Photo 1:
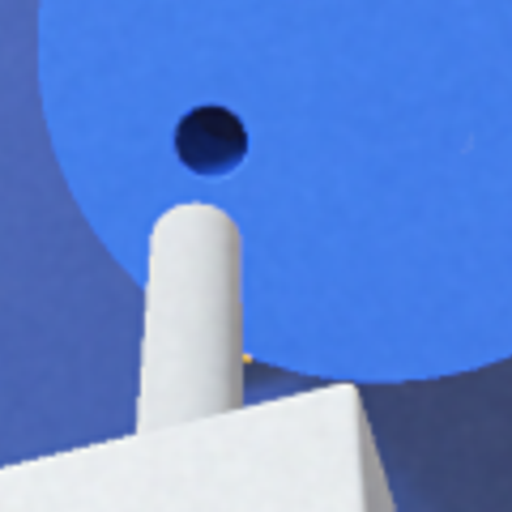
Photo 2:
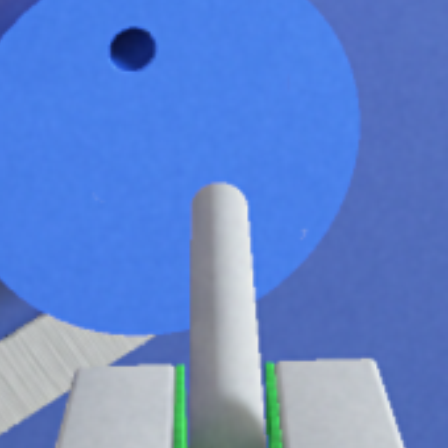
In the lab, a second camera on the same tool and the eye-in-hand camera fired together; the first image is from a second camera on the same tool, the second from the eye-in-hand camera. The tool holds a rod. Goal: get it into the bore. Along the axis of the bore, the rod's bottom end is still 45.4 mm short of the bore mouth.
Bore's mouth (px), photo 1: (211, 142)
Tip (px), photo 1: (196, 244)
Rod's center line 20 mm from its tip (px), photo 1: (191, 393)
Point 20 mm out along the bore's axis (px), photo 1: (192, 184)
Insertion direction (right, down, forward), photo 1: [0.12, -0.11, 0.99]
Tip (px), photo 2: (218, 208)
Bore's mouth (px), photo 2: (132, 50)
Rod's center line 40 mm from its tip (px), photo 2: (227, 435)
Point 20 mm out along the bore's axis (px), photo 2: (164, 102)
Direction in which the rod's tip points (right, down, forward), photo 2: [0.01, -0.28, 0.96]
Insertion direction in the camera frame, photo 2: [-0.25, -0.26, 0.93]
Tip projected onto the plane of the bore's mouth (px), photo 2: (132, 67)
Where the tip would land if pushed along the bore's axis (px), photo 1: (239, 135)
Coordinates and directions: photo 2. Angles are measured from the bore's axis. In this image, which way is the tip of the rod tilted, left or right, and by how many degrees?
Right, 14.9 degrees
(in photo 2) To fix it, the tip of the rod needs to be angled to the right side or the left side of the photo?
It needs to be angled to the left side.
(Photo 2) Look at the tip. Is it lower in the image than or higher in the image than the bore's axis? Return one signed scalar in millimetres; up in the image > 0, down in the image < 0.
-2.6
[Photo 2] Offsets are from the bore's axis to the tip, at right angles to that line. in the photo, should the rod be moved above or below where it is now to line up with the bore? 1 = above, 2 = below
1
